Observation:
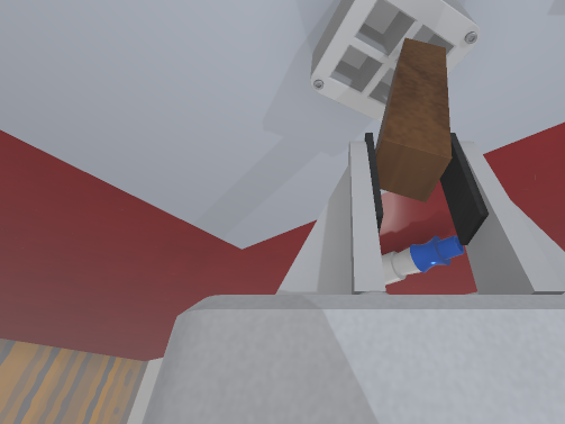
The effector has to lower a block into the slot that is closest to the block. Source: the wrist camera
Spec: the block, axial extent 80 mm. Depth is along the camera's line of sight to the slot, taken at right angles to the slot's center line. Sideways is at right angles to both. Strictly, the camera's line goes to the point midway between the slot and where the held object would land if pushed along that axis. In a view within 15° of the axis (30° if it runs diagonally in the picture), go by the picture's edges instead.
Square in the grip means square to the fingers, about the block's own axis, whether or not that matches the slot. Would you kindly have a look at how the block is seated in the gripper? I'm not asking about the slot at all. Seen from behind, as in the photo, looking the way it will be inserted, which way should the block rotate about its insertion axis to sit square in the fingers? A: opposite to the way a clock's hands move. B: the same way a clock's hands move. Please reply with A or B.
A

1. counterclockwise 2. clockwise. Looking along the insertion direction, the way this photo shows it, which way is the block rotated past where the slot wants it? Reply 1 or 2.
1

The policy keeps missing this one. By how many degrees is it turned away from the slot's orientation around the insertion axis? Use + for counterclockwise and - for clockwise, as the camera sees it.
21°

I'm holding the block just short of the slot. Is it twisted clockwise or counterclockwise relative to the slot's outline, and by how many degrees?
Counterclockwise, 21 degrees.

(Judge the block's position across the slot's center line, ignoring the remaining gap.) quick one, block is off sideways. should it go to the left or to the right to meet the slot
to the right

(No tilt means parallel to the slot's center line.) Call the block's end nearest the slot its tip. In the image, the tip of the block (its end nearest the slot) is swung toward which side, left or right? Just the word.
right

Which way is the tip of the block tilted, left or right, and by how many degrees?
Right, 10 degrees

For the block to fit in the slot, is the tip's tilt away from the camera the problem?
Yes

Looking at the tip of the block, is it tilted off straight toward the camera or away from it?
Away

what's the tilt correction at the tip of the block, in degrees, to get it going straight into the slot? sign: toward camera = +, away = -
+12°
